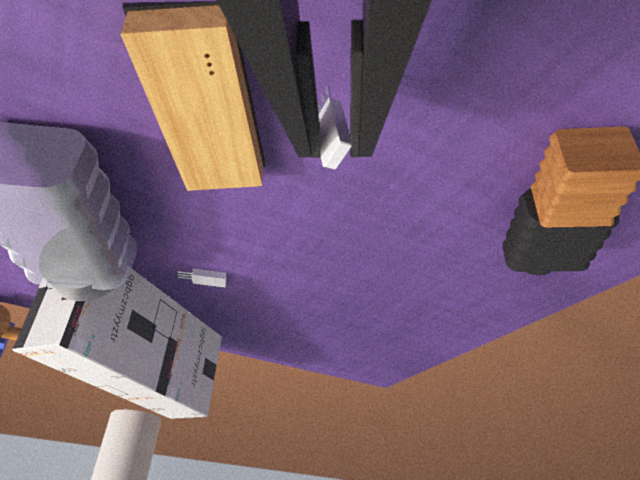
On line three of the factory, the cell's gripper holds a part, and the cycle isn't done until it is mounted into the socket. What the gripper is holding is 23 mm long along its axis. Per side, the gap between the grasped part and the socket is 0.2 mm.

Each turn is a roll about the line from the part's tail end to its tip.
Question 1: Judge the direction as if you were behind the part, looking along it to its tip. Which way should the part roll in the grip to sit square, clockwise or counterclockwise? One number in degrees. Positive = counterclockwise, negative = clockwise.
29
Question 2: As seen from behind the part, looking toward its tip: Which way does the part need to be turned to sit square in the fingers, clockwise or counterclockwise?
Counterclockwise
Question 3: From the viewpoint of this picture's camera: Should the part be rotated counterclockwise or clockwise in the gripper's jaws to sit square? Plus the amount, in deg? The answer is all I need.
Counterclockwise, 29 degrees
